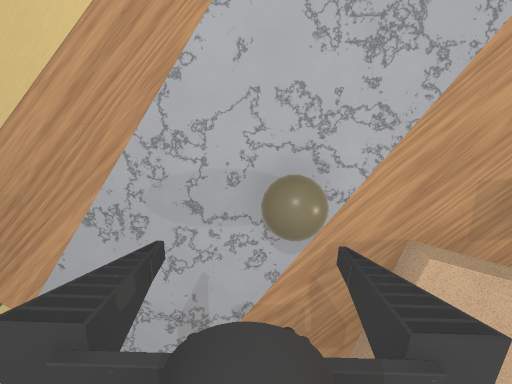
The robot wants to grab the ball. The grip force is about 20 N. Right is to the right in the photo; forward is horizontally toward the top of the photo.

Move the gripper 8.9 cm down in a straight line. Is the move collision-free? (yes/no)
no
